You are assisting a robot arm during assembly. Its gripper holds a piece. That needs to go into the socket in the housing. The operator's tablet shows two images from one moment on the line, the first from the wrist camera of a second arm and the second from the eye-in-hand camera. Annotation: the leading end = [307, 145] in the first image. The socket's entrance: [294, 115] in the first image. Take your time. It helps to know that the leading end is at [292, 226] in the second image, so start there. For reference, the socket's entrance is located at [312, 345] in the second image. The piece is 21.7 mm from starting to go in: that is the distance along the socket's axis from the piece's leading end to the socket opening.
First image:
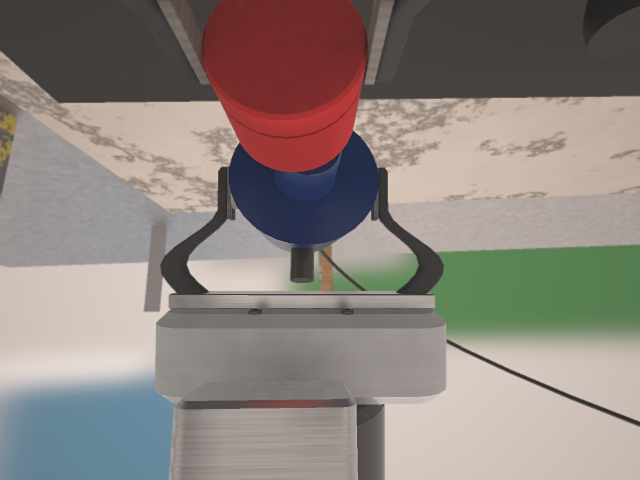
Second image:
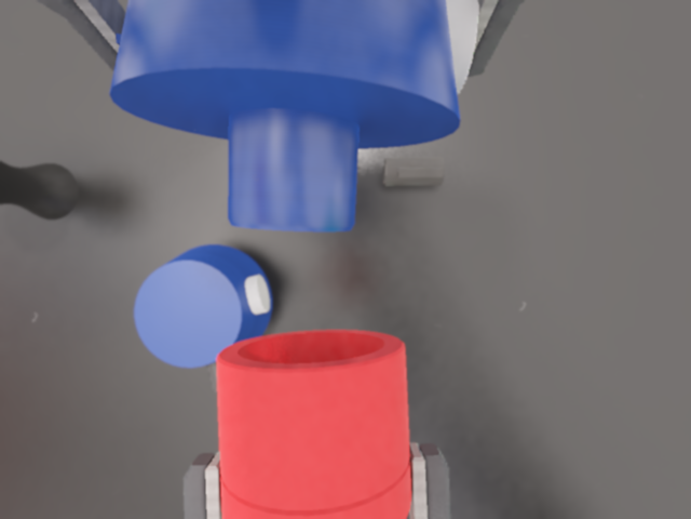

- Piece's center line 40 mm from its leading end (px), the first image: [302, 199]
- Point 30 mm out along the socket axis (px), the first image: [300, 160]
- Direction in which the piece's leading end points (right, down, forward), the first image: [0.09, -0.33, -0.94]
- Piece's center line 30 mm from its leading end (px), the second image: [297, 55]
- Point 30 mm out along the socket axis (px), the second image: [305, 179]
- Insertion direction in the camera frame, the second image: [0.04, 1.00, -0.02]
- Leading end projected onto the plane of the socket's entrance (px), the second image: [297, 344]
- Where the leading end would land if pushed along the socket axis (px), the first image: [305, 110]
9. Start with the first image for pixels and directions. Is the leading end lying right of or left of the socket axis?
Right
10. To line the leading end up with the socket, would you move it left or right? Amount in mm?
Left, 3 mm
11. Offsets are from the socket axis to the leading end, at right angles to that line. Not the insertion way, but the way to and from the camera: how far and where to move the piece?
1 mm closer to the camera
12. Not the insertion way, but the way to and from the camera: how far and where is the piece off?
1 mm too far from the camera
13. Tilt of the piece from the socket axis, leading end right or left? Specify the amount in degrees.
Right, 6°
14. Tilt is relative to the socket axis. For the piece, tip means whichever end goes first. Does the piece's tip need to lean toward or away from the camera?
It needs to lean toward the camera.
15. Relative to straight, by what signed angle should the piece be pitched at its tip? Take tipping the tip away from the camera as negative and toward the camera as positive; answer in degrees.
+8°
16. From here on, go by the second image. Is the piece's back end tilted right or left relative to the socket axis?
Right
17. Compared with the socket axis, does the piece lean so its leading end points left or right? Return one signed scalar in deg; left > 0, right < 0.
4
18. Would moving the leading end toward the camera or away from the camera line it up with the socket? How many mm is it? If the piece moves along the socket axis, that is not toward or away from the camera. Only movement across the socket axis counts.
Toward, 2 mm
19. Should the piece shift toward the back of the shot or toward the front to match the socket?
Toward the front
